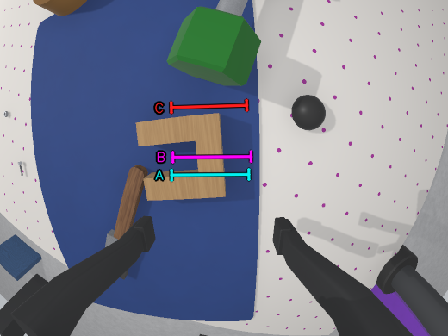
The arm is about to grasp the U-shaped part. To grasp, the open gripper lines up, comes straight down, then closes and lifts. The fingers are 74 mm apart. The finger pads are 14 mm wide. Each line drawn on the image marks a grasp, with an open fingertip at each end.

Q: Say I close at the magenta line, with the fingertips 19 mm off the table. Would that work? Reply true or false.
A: true
